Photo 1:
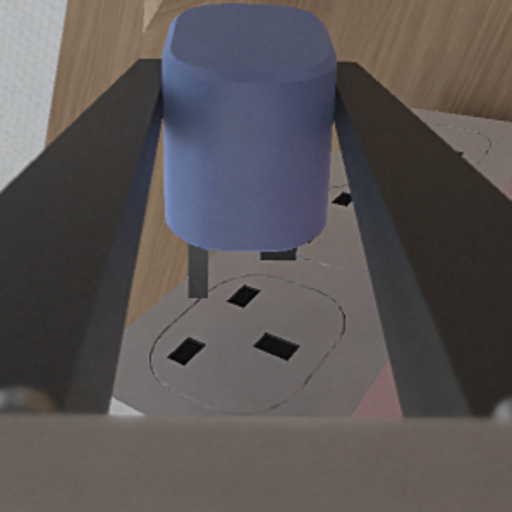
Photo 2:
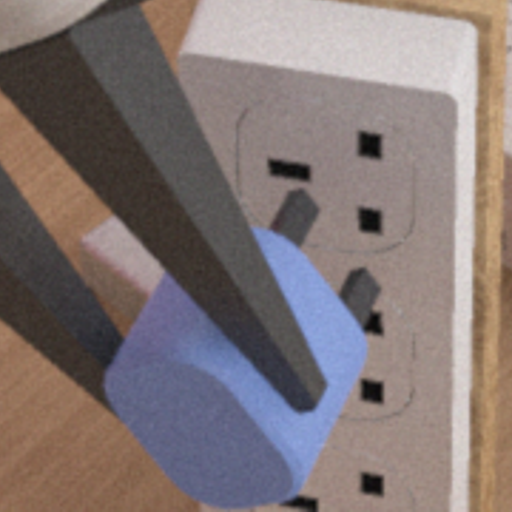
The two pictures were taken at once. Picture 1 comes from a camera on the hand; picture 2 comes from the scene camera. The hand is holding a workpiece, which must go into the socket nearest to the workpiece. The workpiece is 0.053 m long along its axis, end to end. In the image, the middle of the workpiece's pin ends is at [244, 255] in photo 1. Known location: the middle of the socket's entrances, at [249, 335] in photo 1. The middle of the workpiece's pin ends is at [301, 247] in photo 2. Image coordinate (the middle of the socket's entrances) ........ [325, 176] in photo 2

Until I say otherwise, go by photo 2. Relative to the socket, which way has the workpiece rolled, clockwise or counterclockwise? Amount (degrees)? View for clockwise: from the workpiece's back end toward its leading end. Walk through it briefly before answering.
Across its leading end, its midline runs from [262, 197] to [340, 297]
Matched to the socket, that would run from [300, 198] to [302, 295]
So it's rolled about 36° counterclockwise
Answer: 36° counterclockwise
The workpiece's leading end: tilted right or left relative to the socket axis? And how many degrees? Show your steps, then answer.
Leading end at [301, 247]
50 mm back along its center line: [205, 425]
If it were straight, that would be at [243, 434]
The difference has a component of 38.4 px left
At about 5.24 px/mm, that's 38.4 / 5.24 = 7.3 mm
Its back end leans asin(7.3 / 50) = 8° that way, so its leading end points right
Answer: 8° right
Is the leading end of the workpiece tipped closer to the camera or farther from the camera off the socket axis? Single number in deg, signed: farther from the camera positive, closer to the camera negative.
-2
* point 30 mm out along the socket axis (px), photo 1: [234, 216]
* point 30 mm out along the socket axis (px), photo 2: [292, 280]
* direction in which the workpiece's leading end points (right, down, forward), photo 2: [0.42, -0.56, 0.71]
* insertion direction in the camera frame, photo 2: [0.28, -0.58, 0.76]
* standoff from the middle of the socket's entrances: 19.9 mm
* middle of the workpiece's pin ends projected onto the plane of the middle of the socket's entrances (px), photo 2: [323, 179]
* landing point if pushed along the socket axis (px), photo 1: [253, 333]
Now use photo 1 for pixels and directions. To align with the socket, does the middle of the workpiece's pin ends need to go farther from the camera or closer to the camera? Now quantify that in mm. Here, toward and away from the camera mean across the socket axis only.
0.4 mm closer
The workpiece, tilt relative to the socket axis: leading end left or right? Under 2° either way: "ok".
left
